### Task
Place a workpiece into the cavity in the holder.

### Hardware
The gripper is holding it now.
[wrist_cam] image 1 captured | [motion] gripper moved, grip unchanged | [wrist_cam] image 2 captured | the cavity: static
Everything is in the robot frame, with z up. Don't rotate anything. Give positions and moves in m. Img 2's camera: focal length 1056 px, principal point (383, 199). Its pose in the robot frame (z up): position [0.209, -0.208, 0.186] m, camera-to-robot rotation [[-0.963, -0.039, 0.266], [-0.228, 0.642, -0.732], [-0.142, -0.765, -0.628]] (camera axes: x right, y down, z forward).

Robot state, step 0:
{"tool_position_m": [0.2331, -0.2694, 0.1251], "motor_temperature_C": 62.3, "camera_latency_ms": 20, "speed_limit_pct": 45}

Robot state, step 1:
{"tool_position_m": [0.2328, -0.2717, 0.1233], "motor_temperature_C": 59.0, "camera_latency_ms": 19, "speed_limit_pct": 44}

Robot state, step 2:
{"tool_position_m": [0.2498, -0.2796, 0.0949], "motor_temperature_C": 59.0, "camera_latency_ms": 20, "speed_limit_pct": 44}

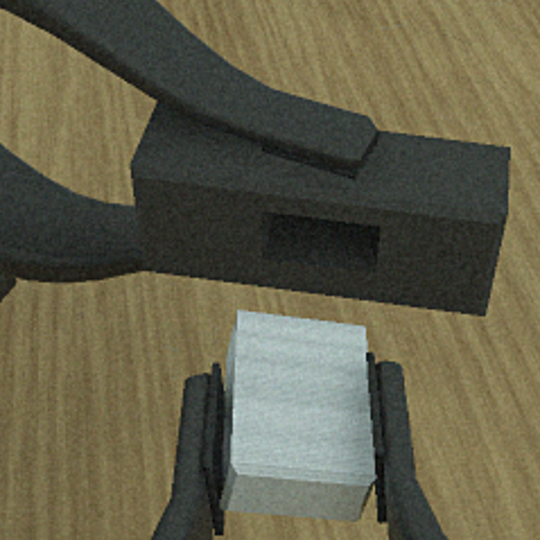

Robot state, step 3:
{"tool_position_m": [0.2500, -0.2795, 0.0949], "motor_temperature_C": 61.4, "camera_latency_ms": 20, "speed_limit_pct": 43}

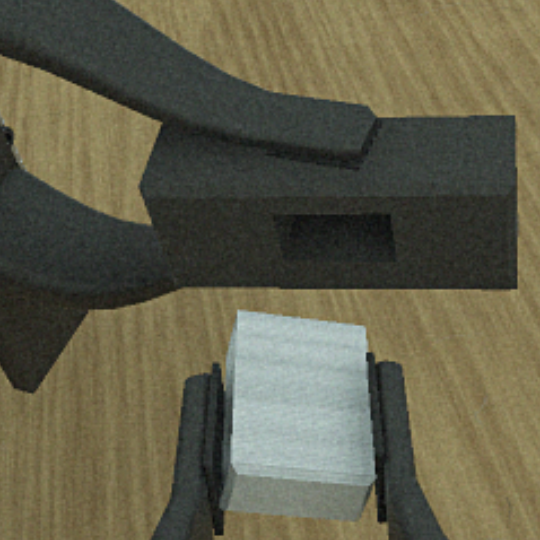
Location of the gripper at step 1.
[0.2328, -0.2717, 0.1233]
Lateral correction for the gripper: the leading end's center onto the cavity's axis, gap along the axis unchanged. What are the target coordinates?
[0.2522, -0.2806, 0.0794]
